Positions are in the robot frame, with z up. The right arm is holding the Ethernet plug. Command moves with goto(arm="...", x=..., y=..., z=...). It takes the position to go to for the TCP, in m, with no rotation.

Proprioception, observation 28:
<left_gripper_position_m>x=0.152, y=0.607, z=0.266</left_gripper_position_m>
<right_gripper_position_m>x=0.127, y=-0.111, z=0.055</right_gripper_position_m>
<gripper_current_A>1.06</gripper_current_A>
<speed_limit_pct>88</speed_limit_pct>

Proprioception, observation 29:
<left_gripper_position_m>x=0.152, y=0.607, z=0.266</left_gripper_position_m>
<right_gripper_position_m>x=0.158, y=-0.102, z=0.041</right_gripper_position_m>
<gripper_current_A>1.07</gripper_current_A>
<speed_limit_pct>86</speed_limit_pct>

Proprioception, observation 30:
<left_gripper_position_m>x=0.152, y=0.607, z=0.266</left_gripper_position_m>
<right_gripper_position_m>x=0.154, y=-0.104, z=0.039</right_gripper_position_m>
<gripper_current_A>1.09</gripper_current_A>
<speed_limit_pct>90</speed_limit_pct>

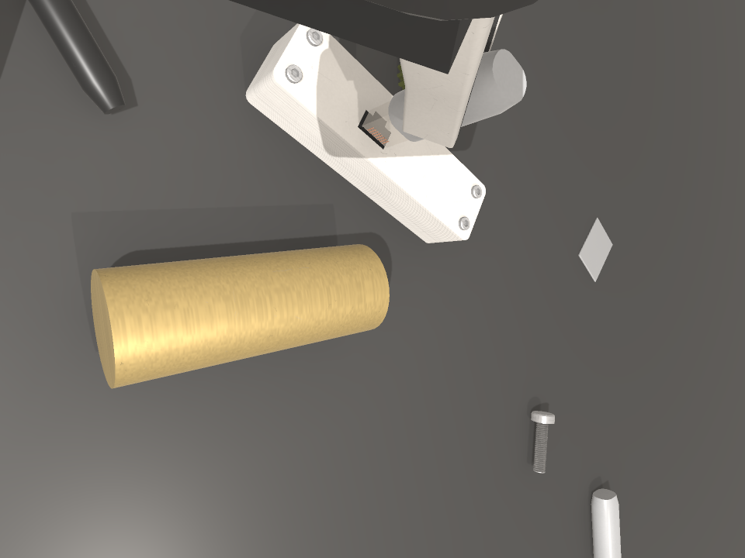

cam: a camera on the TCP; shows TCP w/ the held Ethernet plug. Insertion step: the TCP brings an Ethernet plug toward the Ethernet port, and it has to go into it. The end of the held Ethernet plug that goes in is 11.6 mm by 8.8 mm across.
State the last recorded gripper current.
1.09 A
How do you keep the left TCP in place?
goto(arm="left", x=0.152, y=0.607, z=0.266)
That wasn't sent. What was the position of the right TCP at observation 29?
x=0.158, y=-0.102, z=0.041
